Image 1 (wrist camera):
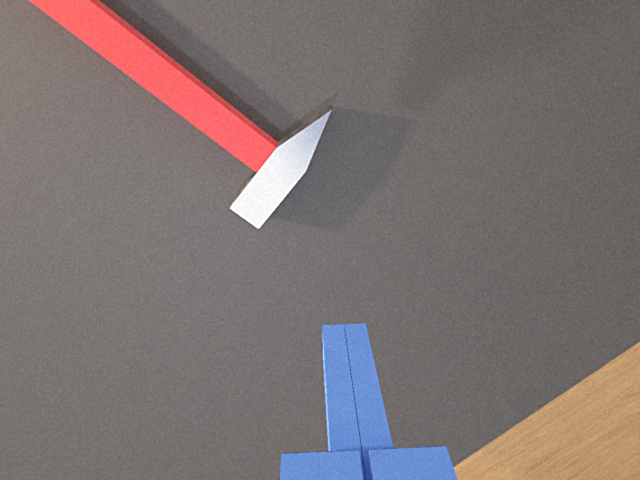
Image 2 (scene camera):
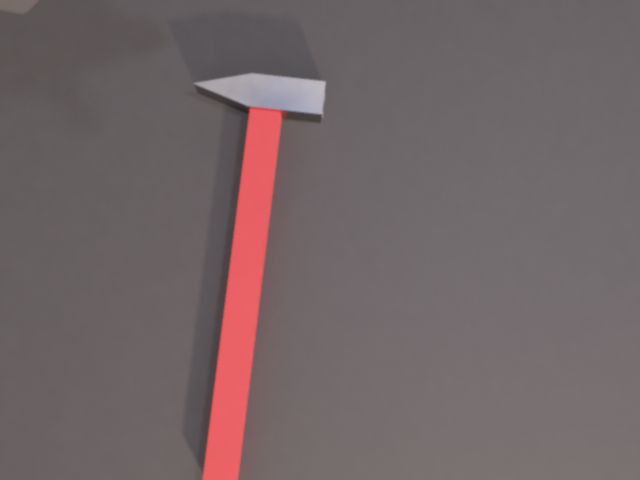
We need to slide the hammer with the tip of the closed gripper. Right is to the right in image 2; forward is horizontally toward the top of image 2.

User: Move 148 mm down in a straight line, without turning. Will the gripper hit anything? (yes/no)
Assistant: no
